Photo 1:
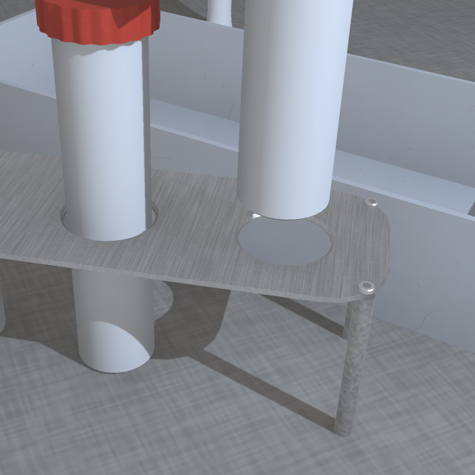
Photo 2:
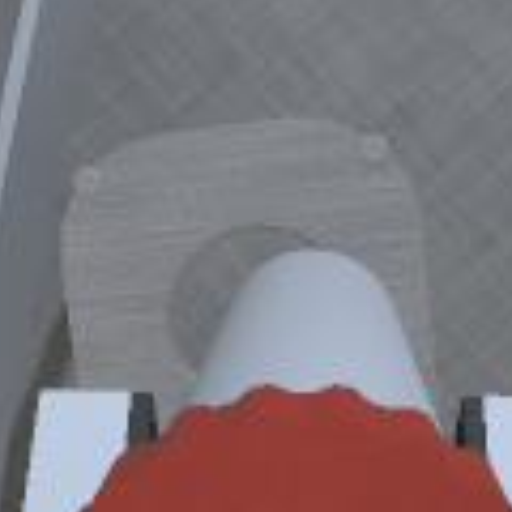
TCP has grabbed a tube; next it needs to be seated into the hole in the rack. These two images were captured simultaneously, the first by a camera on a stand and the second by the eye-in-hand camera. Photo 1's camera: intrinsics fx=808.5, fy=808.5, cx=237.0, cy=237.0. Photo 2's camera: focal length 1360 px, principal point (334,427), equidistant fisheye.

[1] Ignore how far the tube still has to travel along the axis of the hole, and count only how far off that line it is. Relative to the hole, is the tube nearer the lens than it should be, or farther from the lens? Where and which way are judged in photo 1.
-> Nearer

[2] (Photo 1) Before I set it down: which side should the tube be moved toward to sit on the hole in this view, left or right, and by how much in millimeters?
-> Right, 1 millimeter

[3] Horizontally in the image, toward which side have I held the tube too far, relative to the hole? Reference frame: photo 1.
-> The left.

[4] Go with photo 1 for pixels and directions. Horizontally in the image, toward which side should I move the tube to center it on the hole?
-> The right.
